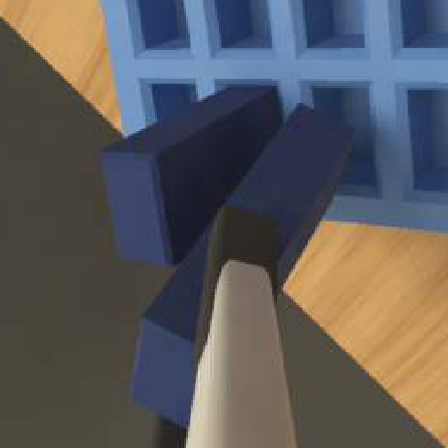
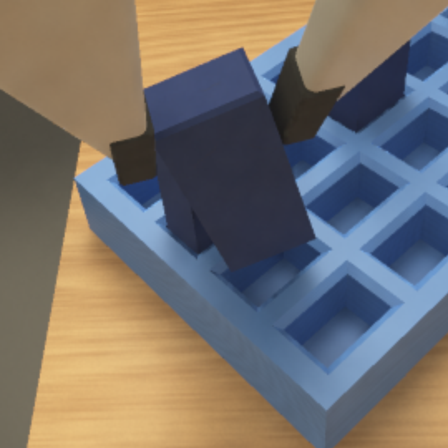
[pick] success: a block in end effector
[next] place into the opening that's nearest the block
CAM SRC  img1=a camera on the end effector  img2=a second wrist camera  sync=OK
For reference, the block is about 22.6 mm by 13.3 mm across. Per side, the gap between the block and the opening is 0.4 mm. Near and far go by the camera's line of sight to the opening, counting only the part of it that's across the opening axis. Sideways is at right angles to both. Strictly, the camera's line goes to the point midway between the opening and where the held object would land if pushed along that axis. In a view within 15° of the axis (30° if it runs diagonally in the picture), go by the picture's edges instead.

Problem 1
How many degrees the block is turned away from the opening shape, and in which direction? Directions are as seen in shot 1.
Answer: 27° clockwise
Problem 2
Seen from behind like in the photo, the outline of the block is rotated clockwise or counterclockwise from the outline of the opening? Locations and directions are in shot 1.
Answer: clockwise
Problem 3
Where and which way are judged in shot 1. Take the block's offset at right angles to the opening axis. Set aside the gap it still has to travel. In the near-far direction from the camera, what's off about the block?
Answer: It's too far from the camera.
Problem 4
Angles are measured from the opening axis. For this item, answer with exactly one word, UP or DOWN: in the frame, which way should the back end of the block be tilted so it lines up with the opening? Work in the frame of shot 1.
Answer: UP
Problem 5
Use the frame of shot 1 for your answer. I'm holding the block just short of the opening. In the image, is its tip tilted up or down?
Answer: Up
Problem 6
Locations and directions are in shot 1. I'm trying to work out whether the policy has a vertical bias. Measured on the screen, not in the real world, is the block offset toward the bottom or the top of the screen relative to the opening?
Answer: Top
